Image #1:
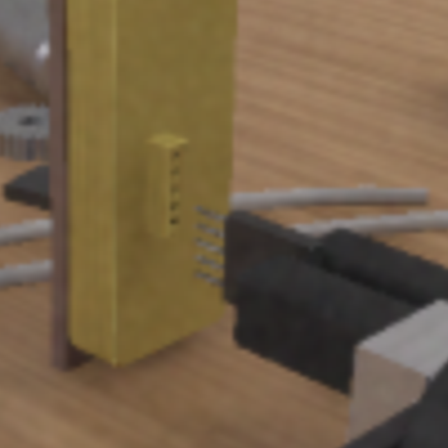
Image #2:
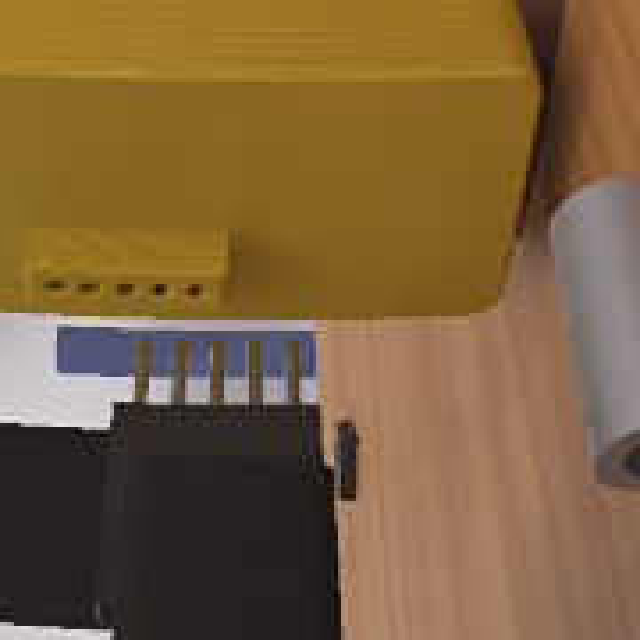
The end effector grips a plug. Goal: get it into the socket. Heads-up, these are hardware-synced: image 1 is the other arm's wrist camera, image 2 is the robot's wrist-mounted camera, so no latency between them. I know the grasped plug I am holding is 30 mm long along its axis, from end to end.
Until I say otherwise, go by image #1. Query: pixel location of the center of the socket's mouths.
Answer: [175, 189]

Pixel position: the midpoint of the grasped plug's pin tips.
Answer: [197, 241]

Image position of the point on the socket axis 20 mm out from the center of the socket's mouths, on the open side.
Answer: [250, 218]

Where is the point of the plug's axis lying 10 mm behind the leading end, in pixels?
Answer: [234, 256]

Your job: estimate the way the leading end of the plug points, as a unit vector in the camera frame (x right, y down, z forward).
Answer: [-0.66, -0.31, 0.69]

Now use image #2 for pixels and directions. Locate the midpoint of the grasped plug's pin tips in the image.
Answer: [218, 343]

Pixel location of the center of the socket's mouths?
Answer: [126, 290]

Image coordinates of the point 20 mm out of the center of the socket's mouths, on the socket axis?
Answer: [111, 452]

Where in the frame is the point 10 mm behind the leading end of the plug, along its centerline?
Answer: [216, 426]

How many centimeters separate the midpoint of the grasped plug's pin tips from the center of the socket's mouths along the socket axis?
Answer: 0.6 cm

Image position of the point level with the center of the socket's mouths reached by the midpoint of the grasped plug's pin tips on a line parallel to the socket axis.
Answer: [219, 294]

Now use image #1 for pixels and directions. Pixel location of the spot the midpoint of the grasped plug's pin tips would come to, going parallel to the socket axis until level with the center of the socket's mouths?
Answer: [173, 231]

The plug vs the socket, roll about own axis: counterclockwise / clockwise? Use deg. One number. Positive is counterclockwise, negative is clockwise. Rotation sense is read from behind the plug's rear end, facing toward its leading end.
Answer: 0

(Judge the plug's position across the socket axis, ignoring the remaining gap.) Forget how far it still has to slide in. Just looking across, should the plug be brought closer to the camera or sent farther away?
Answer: closer

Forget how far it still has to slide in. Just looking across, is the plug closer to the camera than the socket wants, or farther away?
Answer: farther away

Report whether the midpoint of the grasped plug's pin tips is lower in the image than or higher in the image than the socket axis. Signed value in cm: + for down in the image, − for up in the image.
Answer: +0.8
